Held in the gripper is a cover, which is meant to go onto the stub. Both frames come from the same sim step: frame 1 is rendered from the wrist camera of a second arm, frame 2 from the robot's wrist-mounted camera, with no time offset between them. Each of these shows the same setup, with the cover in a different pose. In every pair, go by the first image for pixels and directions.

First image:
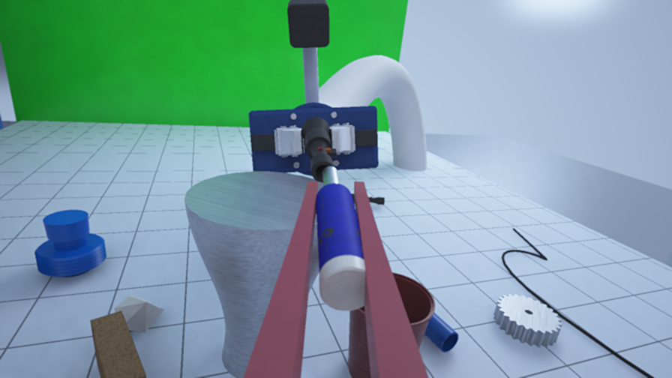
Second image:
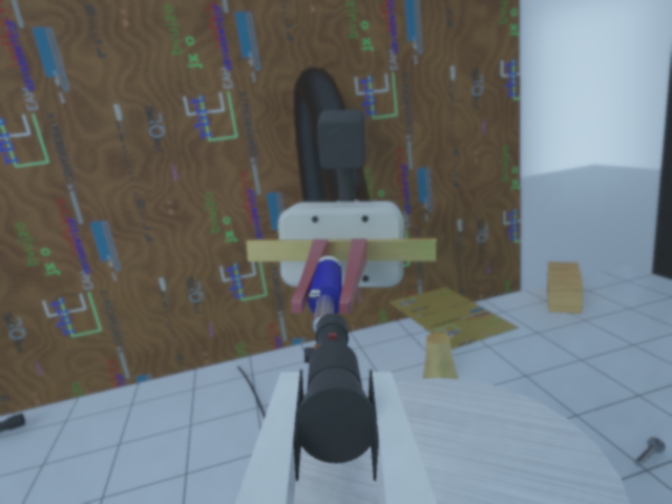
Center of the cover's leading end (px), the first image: (323, 172)
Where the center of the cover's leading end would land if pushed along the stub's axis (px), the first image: (323, 172)
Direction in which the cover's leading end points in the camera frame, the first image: [0.11, 0.45, -0.89]
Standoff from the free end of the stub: 1 mm

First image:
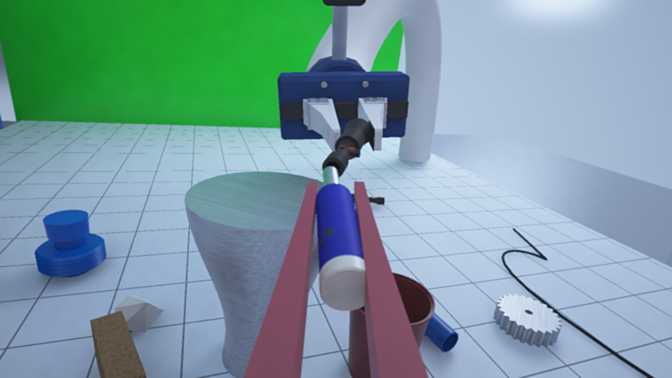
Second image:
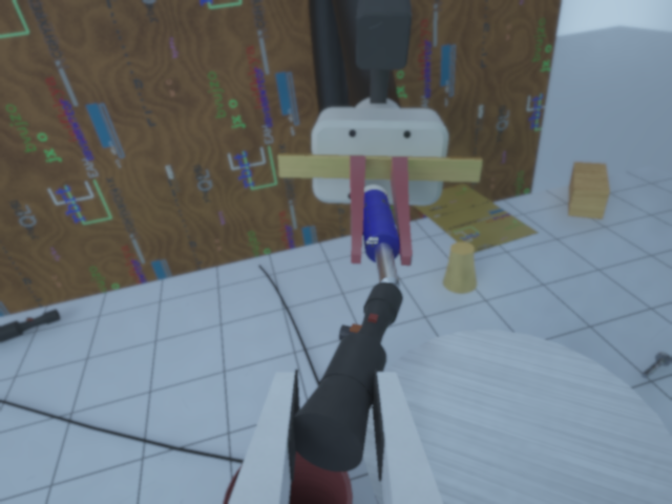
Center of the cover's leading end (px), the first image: (332, 168)
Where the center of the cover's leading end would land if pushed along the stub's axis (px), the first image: (333, 172)
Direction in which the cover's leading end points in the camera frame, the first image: [-0.25, 0.42, -0.87]
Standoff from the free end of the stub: 5 mm
